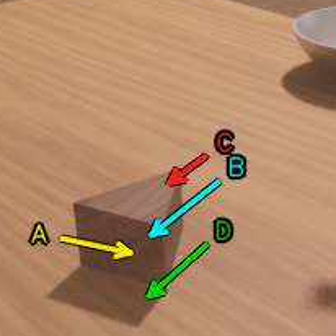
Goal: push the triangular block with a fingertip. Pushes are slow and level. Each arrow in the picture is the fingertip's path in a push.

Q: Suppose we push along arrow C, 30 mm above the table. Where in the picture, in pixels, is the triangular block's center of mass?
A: (141, 229)

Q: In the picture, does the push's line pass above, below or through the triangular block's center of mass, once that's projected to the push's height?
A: Through it

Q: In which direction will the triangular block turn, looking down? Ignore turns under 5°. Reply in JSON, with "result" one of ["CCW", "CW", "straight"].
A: {"result": "straight"}
